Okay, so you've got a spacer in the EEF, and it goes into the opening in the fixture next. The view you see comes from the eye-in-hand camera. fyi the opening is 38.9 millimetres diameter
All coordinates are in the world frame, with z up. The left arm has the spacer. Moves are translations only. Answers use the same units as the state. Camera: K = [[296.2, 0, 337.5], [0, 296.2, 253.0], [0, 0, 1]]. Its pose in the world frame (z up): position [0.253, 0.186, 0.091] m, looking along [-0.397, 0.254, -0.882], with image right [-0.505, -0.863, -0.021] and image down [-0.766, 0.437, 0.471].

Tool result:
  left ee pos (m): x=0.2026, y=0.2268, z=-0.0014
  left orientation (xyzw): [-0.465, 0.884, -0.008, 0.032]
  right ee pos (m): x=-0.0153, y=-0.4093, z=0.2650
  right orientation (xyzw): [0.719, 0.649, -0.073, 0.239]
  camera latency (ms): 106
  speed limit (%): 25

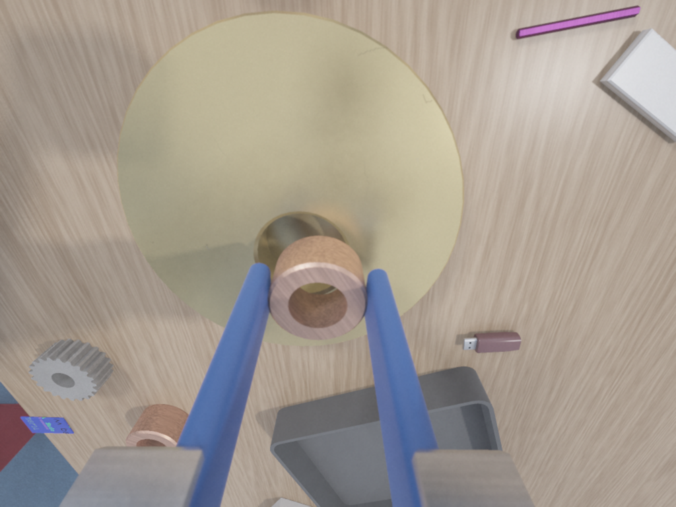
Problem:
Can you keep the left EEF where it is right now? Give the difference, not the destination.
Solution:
x=0.0000, y=0.0000, z=0.0000

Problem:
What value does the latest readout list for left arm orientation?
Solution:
[-0.465, 0.884, -0.008, 0.032]
